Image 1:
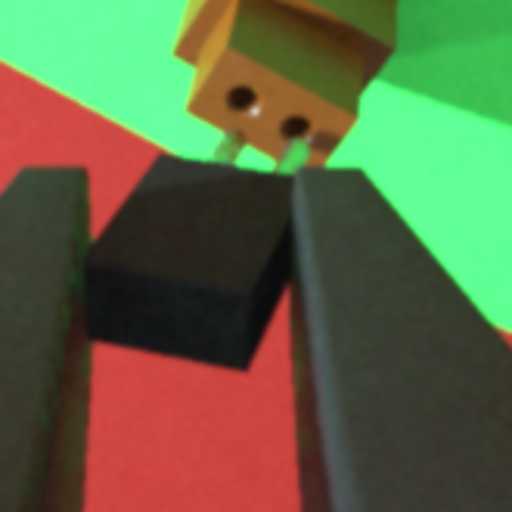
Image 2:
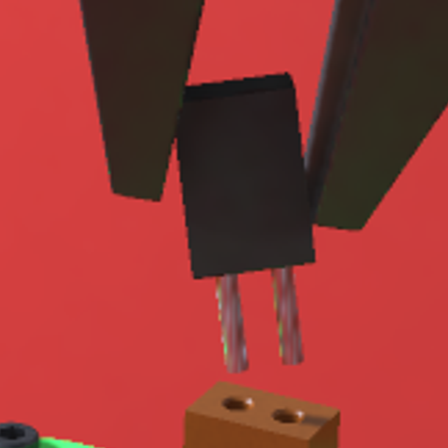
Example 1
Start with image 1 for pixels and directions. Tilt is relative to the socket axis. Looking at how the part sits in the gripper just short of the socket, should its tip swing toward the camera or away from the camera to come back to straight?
Its tip should swing 6° toward the camera.
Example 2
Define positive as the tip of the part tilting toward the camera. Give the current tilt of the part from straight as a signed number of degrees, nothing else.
-6
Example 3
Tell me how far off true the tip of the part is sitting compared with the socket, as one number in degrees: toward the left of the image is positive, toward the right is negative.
-10°
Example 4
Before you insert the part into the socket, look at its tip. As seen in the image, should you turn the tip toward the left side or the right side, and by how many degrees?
The left side, 10 degrees
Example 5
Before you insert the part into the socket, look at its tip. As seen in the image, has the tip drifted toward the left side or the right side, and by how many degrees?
The right side, 10 degrees
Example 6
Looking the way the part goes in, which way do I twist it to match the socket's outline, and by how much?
Clockwise, 28°
